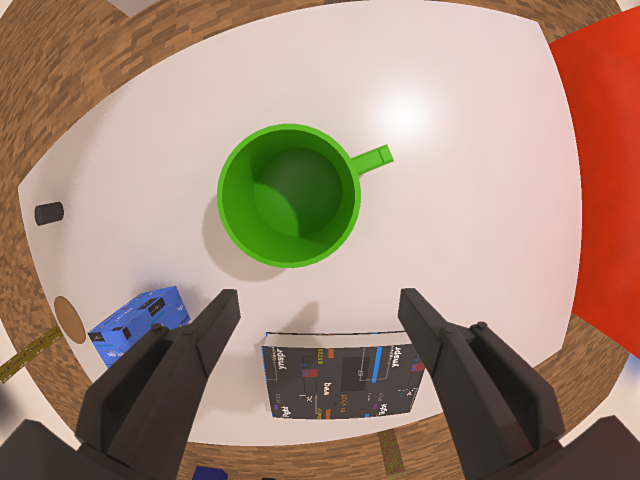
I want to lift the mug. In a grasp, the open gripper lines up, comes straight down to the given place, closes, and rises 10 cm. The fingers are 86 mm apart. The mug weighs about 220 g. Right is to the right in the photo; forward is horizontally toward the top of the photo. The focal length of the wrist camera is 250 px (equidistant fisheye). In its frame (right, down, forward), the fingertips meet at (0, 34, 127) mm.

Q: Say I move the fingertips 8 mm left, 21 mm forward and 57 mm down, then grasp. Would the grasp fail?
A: Yes.

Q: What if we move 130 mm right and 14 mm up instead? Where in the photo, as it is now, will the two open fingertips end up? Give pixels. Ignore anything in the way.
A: (479, 308) and (563, 292)

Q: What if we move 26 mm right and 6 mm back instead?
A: (287, 315) and (439, 308)
